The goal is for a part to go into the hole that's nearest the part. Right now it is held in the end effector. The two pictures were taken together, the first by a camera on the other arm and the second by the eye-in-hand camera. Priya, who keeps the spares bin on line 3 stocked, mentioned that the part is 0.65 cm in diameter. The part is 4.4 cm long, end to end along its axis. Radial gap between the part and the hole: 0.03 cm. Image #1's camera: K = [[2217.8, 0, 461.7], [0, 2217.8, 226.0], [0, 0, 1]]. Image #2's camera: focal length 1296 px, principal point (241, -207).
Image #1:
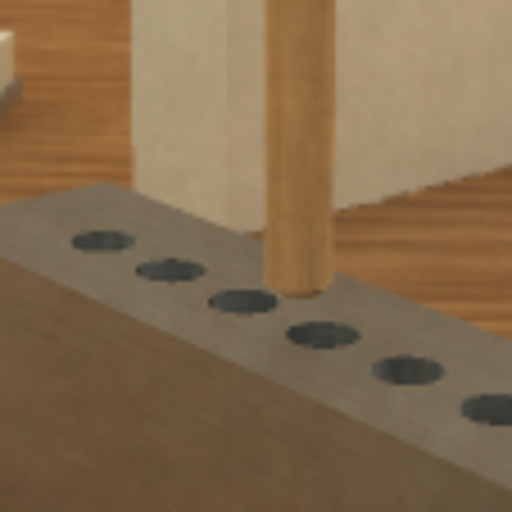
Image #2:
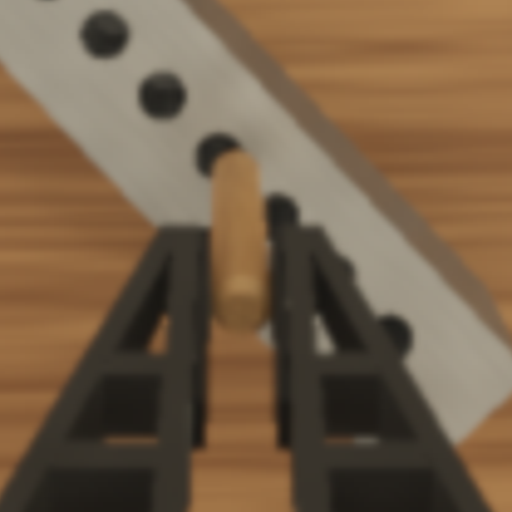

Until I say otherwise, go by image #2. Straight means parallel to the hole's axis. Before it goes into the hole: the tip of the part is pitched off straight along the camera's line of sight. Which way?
Toward the lens

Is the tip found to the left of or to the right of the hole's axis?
Right

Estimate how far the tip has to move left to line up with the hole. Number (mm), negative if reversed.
2

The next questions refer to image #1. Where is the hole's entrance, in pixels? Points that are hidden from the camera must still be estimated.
(322, 334)

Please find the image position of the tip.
(298, 293)

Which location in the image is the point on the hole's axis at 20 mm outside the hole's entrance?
(327, 132)

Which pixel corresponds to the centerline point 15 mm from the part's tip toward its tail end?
(299, 140)

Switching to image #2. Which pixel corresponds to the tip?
(236, 171)

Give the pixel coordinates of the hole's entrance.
(219, 156)

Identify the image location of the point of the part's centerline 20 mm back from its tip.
(238, 225)

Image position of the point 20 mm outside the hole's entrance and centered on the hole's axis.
(217, 203)

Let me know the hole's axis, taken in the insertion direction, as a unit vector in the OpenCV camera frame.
[-0.01, -0.01, 1.00]

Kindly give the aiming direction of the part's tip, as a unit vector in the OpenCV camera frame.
[-0.02, -0.04, 1.00]

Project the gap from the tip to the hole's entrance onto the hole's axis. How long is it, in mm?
4 mm

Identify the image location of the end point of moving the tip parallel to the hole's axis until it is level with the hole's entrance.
(236, 163)

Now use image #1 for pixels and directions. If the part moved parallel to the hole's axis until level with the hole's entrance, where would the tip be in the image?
(297, 330)

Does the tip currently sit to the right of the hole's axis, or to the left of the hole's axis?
Left
